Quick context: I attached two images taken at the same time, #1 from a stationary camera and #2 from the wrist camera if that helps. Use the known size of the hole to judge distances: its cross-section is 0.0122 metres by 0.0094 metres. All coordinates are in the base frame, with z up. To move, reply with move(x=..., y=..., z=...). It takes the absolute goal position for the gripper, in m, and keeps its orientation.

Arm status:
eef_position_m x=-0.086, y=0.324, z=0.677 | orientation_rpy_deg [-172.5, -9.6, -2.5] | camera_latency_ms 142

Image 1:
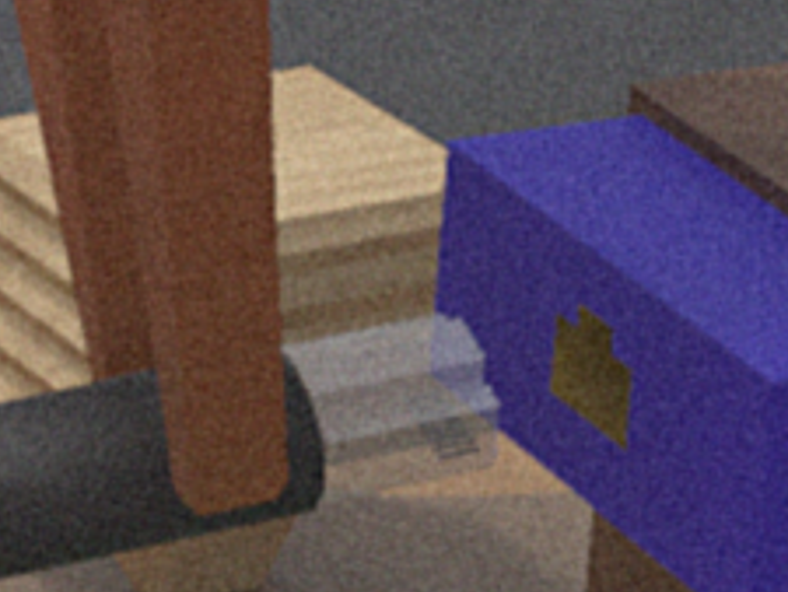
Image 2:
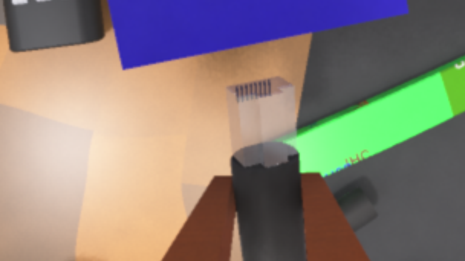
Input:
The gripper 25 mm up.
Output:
move(x=-0.086, y=0.324, z=0.702)

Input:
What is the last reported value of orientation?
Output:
[-172.5, -9.6, -2.5]
